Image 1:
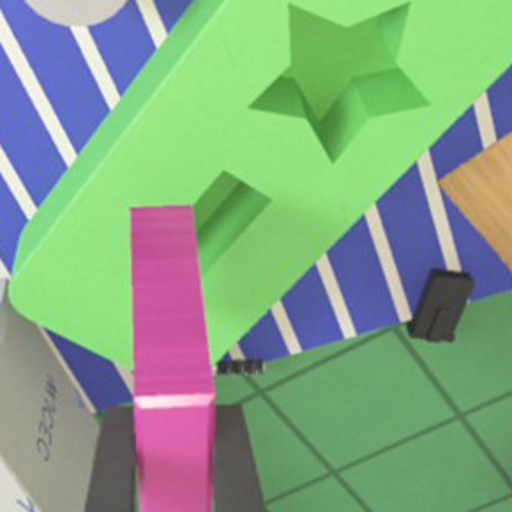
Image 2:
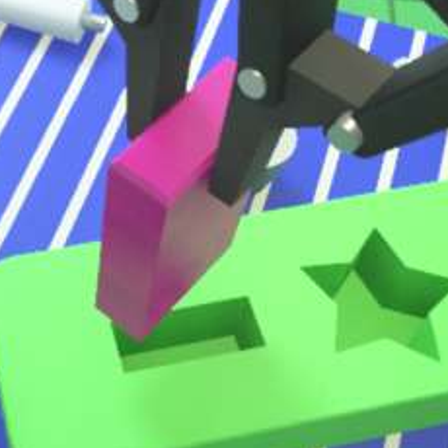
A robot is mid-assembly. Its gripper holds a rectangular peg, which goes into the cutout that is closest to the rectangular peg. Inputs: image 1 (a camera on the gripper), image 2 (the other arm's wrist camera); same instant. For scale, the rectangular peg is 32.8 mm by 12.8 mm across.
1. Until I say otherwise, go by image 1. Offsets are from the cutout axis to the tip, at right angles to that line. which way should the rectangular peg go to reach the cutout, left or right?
right

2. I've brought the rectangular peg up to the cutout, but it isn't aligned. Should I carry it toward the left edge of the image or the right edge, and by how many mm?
The right edge, 9 mm

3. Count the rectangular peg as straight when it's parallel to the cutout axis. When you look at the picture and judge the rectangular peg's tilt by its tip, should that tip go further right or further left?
The tip should go further right.

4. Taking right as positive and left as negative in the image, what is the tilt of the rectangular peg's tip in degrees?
-2°

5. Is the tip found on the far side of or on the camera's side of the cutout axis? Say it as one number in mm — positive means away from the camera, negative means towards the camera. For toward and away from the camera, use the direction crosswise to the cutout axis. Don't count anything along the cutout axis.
-2

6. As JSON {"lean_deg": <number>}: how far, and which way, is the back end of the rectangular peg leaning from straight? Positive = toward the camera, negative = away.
{"lean_deg": -2}

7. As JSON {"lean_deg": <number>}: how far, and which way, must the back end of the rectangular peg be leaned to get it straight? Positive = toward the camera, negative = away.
{"lean_deg": 2}

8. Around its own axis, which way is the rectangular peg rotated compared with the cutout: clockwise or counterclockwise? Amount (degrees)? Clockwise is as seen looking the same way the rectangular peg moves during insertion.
Counterclockwise, 36 degrees

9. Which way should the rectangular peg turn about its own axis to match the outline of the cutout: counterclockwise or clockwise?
Clockwise

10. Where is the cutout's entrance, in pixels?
(203, 235)

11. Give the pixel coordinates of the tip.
(161, 264)

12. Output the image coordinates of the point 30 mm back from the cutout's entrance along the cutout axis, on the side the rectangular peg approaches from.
(209, 321)

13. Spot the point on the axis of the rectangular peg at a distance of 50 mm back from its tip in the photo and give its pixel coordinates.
(174, 447)

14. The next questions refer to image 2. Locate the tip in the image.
(163, 278)

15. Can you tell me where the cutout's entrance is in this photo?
(187, 333)

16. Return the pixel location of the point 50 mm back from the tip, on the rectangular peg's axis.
(195, 140)

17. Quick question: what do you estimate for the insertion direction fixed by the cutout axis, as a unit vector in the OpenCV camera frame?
[0.00, 0.53, 0.85]

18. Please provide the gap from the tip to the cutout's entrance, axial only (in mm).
12 mm

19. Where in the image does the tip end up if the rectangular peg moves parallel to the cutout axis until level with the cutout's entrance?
(158, 305)

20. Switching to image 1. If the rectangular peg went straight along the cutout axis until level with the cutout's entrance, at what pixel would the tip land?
(161, 231)

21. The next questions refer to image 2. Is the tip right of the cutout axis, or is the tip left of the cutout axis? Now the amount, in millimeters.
Left, 8 mm
